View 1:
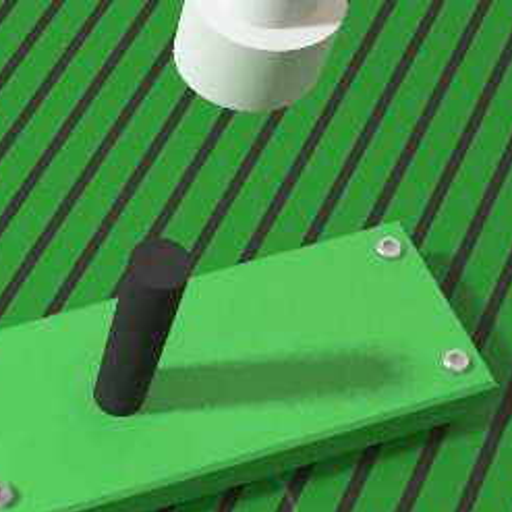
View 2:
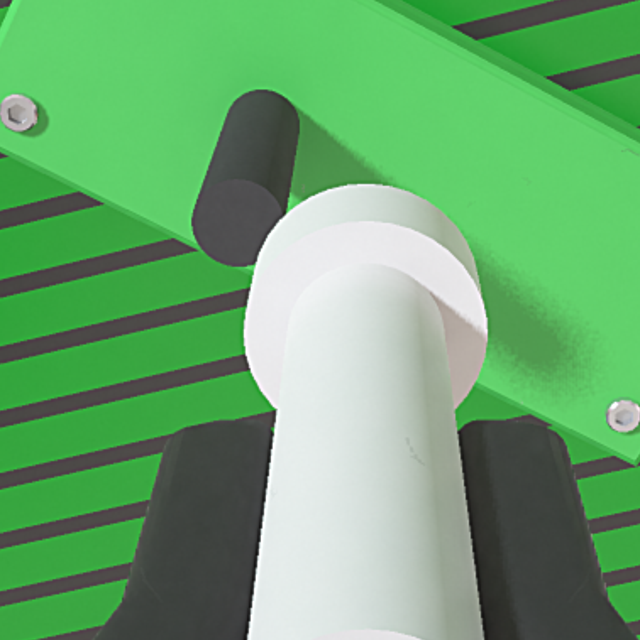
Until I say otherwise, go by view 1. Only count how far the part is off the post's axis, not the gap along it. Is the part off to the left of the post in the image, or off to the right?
It's off to the right.
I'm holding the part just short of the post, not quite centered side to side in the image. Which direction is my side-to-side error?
Rightward.
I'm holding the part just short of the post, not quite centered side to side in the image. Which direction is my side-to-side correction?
Leftward.
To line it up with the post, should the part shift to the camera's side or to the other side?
the camera's side
